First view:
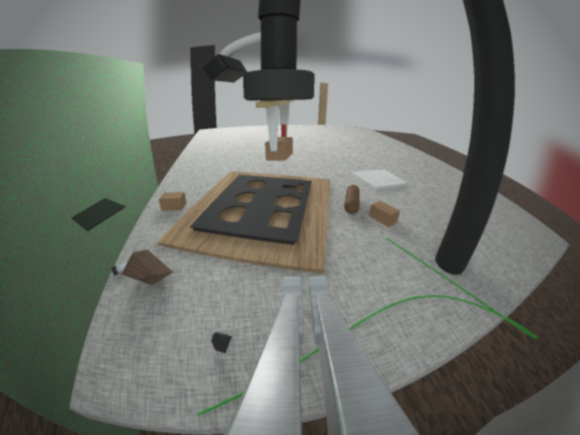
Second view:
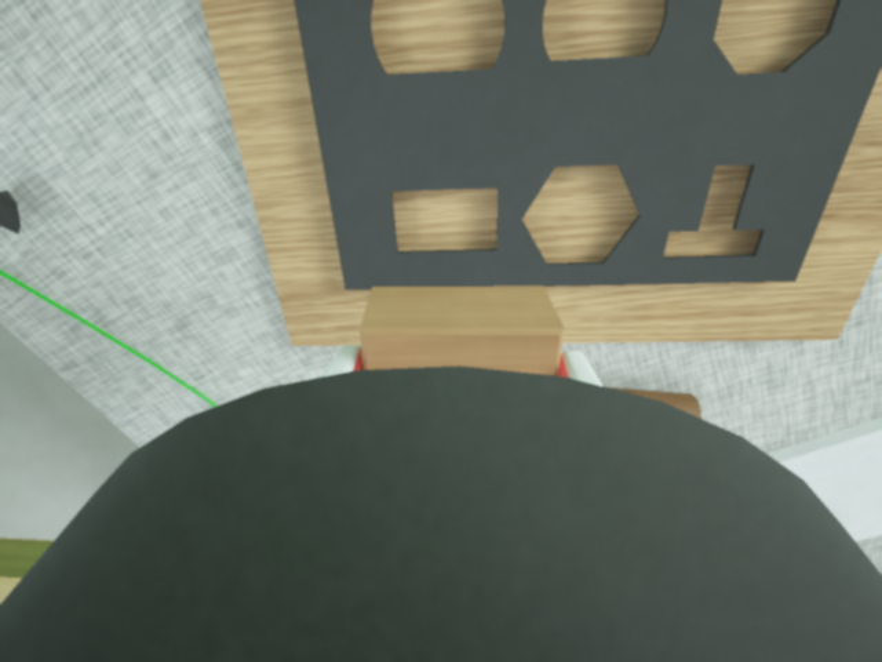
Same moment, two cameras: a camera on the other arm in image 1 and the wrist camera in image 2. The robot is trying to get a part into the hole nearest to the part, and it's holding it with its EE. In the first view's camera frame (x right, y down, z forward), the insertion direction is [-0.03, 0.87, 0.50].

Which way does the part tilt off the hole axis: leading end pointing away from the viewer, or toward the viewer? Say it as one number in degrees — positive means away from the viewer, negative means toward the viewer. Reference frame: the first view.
-4
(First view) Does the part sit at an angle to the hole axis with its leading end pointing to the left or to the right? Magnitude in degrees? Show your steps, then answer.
Leading end at (280, 157)
20 mm back along its center line: (279, 141)
If it were straight, that would be at (280, 141)
The difference has a component of 0.7 px to the left
At about 0.8 px/mm, that's 0.7 / 0.8 = 0.9 mm
Its rear end leans asin(0.9 / 20) = 3° that way, so its leading end points to the right
Answer: 3 degrees right
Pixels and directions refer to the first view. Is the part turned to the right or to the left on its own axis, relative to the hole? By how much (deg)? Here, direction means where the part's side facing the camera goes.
3 degrees left
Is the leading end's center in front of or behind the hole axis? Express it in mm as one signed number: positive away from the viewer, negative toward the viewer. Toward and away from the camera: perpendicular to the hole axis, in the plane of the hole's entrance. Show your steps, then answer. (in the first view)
The first view: leading end at (280, 157), hole at (280, 218)
The second view: leading end at (456, 330), hole at (445, 222)
Let g be the gap along the axis, d the offset away from the first view's camera, and s the offset to the right in the first view
s ≈ -0.2 mm
In the first view it looks 77.9 mm out along the axis: 0.85 g + 0.53 d = 77.9
In the second view it looks 6.3 mm across the axis (right is positive): 0.93 d + 0.36 s = 6.3
Solving: g = 87.4 mm, d = 6.9 mm
Answer: 6.9
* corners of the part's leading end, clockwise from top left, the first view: (266, 160), (275, 153), (292, 154), (285, 161)
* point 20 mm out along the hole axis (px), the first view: (280, 206)
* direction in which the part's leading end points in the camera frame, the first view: [0.02, 0.90, 0.44]
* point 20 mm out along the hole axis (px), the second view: (443, 239)
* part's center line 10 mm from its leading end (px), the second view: (458, 350)
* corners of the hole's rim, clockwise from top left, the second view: (391, 191), (498, 188), (496, 250), (397, 253)
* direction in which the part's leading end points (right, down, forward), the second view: [-0.01, -0.49, 0.87]
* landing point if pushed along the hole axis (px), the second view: (461, 217)
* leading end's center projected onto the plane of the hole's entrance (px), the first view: (279, 215)
